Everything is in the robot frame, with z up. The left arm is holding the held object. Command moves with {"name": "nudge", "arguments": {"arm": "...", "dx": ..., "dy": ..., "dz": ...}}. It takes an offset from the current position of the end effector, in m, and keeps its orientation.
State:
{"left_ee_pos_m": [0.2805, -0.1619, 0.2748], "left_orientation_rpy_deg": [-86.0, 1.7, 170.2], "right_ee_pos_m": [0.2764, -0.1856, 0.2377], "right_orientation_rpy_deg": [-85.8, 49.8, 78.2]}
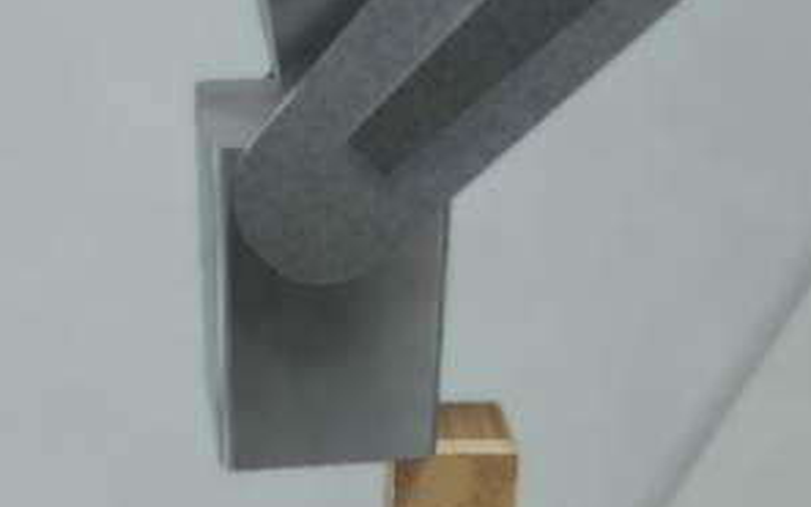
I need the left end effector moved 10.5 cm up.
{"name": "nudge", "arguments": {"arm": "left", "dx": 0.0000, "dy": 0.0000, "dz": 0.1050}}
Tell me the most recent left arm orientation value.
[-86.0, 1.7, 170.2]
